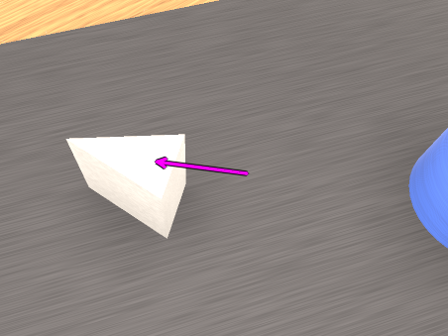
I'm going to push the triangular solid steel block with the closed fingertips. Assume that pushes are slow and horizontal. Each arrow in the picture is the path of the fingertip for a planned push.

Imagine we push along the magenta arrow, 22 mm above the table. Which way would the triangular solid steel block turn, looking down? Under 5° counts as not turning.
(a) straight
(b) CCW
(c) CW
b
